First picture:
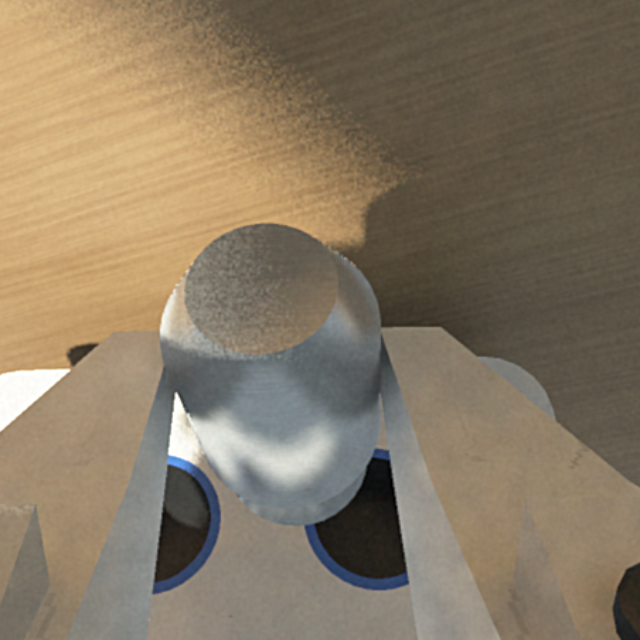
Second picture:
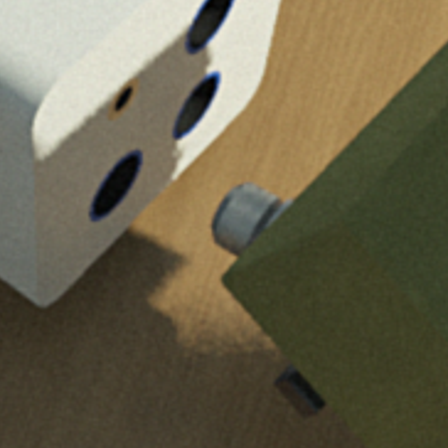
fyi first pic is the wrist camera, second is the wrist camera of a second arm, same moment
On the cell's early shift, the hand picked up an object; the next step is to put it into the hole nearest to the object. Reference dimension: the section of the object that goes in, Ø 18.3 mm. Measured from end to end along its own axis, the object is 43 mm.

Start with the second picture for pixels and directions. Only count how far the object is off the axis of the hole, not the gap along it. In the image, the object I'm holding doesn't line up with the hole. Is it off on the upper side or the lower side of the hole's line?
upper
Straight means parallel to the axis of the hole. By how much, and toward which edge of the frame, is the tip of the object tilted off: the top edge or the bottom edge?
3.9° toward the bottom edge
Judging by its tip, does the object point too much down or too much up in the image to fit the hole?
down
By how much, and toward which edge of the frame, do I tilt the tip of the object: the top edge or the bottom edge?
3.9° toward the top edge
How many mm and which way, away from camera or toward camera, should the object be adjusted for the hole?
4.3 mm toward the camera.
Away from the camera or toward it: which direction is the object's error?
Away from the camera.
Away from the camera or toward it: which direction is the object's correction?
Toward the camera.
